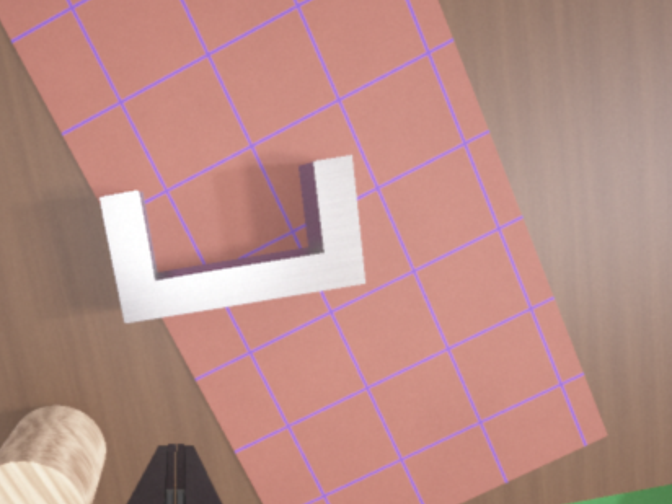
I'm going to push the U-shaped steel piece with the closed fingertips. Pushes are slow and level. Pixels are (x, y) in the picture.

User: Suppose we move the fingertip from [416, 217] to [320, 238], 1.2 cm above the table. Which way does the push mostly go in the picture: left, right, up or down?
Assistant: left

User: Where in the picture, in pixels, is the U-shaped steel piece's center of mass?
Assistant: [234, 255]

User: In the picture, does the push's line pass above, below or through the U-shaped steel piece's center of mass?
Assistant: Through it

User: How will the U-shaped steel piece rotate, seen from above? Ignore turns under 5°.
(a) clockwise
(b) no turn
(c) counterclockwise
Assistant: b
